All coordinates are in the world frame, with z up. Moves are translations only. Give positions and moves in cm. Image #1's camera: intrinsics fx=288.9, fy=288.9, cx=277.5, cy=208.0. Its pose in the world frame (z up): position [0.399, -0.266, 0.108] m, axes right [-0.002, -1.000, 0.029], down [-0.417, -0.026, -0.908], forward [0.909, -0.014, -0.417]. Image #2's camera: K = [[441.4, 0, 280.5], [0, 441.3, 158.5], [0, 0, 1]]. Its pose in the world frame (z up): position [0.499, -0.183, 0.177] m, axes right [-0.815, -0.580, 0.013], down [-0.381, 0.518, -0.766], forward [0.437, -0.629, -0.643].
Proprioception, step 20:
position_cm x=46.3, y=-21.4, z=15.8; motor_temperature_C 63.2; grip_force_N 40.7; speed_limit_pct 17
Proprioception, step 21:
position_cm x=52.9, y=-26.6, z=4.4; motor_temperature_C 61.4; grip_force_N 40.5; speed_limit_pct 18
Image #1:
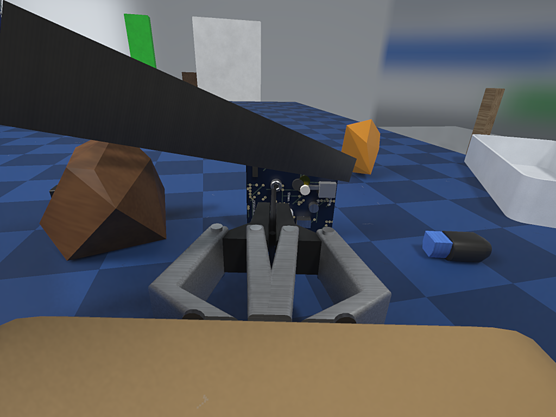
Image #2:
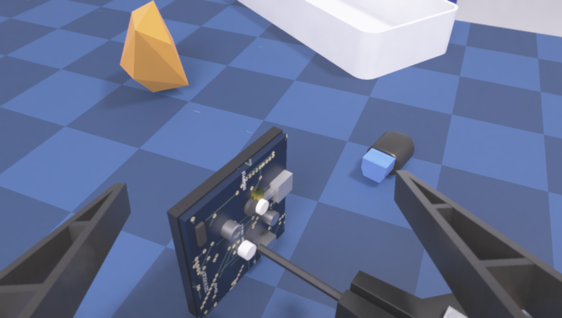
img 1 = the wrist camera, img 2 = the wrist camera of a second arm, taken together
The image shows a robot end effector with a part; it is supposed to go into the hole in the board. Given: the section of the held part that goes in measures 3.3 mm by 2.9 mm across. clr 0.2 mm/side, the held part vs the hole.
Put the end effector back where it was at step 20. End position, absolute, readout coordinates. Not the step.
x=46.3, y=-21.4, z=15.8
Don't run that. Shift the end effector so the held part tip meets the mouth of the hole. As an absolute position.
x=54.1, y=-26.7, z=4.2
